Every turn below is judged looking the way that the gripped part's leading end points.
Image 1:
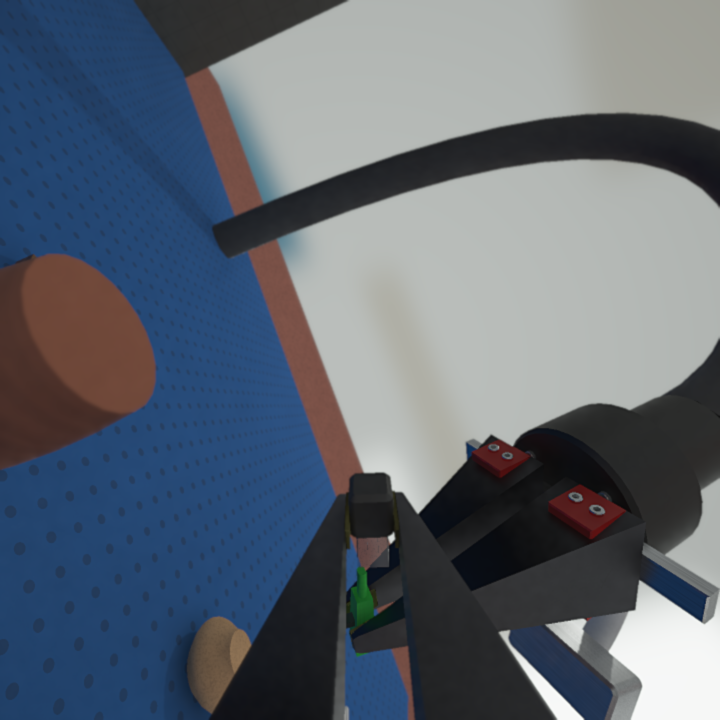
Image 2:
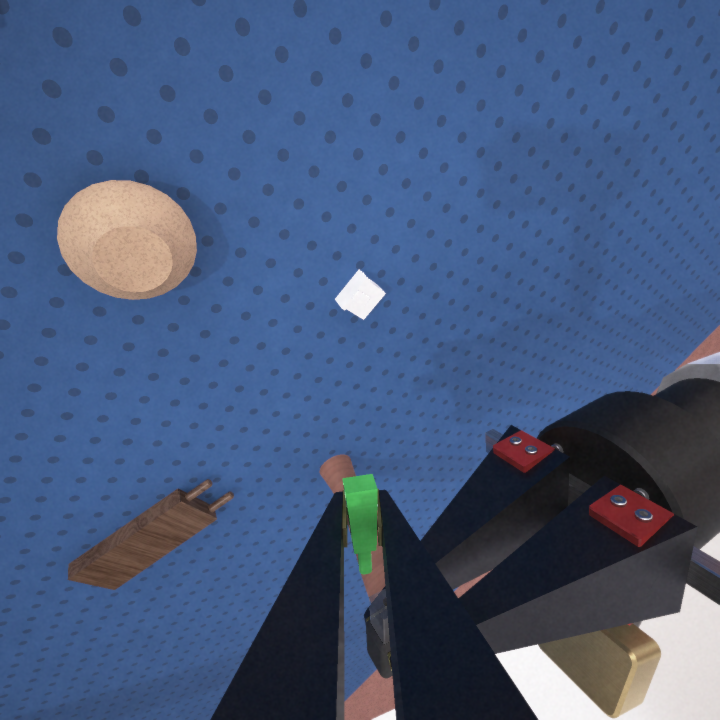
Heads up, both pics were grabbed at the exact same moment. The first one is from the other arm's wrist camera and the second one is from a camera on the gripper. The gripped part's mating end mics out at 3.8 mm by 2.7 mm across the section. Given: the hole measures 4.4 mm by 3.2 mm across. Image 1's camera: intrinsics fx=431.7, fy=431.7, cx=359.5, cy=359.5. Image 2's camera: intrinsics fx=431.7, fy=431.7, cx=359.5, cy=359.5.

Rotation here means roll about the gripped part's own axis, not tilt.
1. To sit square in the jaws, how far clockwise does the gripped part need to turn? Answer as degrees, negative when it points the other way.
8
